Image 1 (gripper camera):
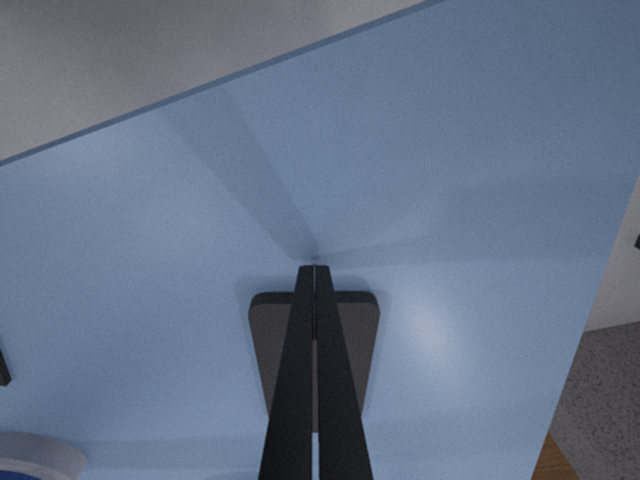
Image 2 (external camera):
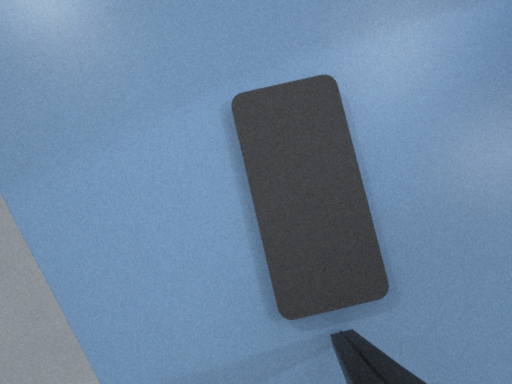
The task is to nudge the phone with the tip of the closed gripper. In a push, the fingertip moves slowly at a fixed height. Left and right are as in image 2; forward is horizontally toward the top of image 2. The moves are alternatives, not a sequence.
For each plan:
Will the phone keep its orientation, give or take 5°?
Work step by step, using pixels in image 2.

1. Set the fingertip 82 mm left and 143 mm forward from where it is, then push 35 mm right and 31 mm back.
Center of mass: [307, 194]
Path: [211, 111] to [265, 157]
The line of the push goes through the center of mass.
The fingertip meets that side 54° from head-on, so it slides along it, and the force ends up left of the center of mass.
That turns it clockwise.
Answer: No.

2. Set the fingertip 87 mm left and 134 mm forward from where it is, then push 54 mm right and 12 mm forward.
Center of mass: [307, 194]
Path: [204, 125] to [286, 106]
Looking along the push, its line passes 59 mm left of the center of mass.
Pushing on the left turns it clockwise.
Answer: No.

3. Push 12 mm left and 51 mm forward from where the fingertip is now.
Center of mass: [307, 194]
Path: [342, 337] to [321, 254]
The line of the push goes through the center of mass.
That leaves almost no lever to turn it.
Answer: Yes.

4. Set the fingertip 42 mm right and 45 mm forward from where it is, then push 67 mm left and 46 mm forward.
Center of mass: [307, 194]
Path: [407, 262] to [300, 190]
Looking along the push, its line passes 1 mm left of the center of mass.
The fingertip meets that side 47° from head-on, so it slides along it, and the force ends up left of the center of mass.
That turns it clockwise.
Answer: No.

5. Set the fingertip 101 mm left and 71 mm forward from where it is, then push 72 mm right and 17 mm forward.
Center of mass: [307, 194]
Path: [180, 222] to [293, 196]
Looking along the push, its line passes 1 mm left of the center of mass.
That leaves almost no lever to turn it.
Answer: Yes.
